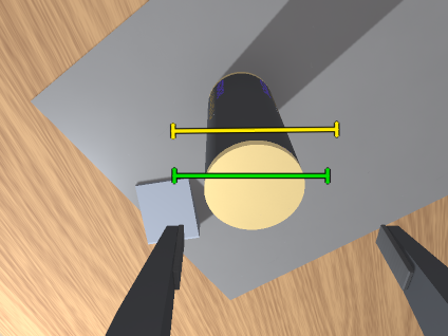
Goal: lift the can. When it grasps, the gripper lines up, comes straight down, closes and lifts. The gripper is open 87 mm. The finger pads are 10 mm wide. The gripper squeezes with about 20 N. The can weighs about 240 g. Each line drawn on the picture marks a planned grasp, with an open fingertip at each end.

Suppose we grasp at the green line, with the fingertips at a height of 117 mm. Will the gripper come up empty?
No
